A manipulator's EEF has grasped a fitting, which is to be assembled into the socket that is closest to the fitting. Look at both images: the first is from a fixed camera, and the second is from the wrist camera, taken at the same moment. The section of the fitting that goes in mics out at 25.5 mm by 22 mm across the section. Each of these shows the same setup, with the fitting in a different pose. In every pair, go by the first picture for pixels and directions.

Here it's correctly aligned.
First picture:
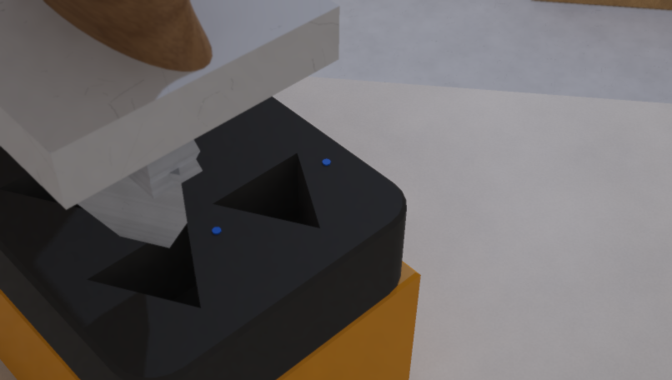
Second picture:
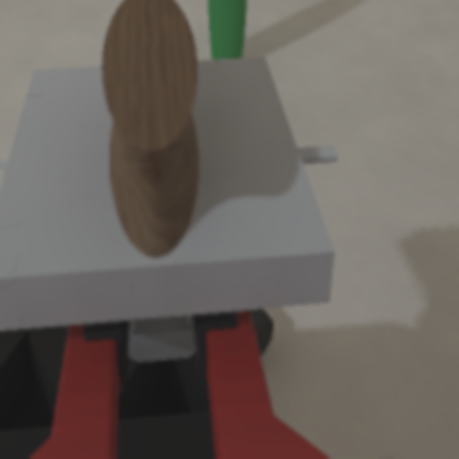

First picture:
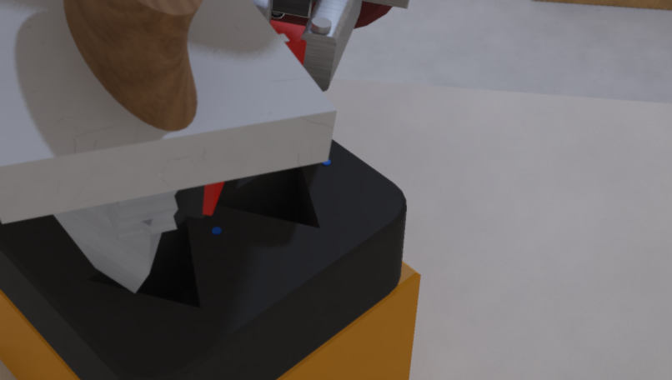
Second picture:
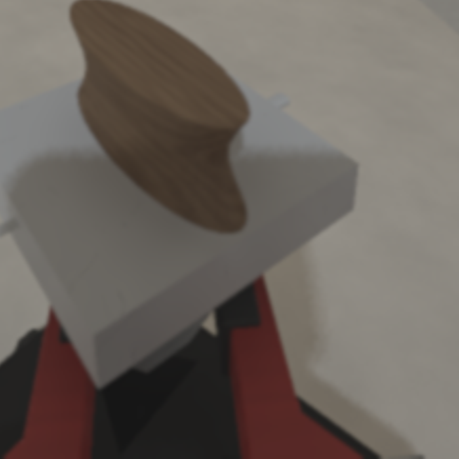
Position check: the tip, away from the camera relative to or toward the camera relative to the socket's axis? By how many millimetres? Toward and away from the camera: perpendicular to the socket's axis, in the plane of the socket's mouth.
2.8 mm toward
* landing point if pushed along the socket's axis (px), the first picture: x=128, y=284

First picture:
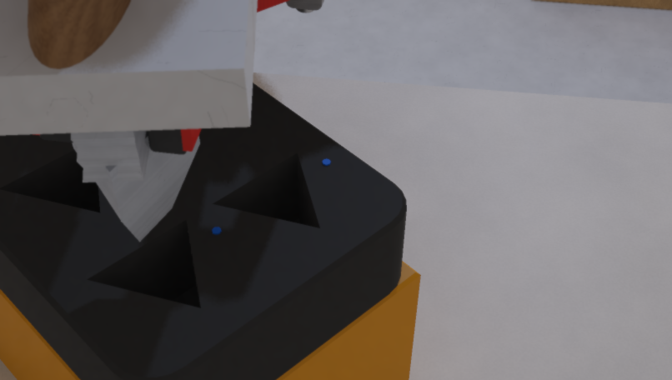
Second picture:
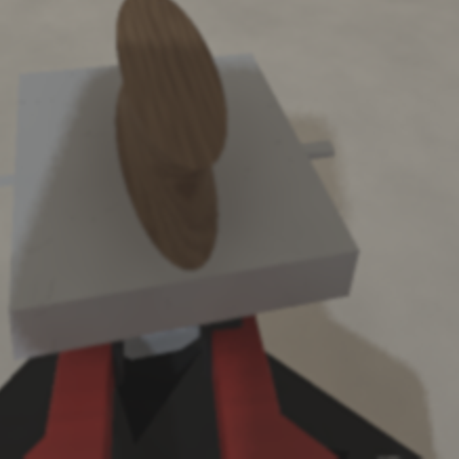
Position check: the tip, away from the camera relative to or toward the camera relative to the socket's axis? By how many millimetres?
1.9 mm away
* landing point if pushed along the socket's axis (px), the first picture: x=152, y=262

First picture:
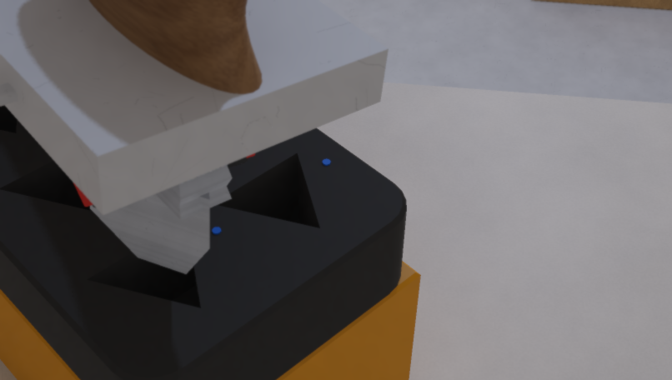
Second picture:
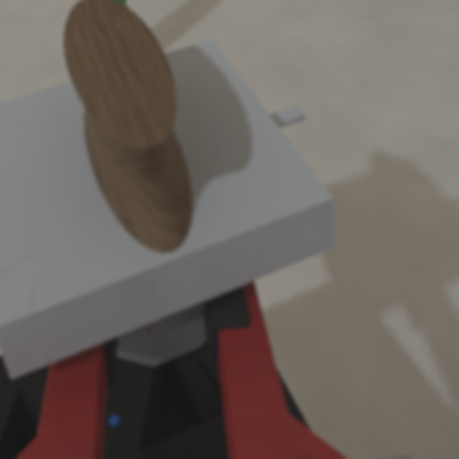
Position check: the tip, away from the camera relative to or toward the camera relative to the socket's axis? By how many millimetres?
4.7 mm toward
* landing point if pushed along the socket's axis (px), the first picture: x=173, y=281
